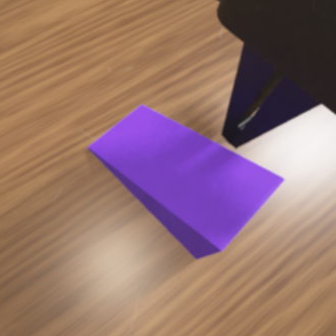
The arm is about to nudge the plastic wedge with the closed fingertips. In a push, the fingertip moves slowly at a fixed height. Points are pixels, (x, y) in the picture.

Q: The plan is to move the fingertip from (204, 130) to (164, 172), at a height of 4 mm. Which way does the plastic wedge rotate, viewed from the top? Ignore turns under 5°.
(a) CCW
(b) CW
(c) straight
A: a
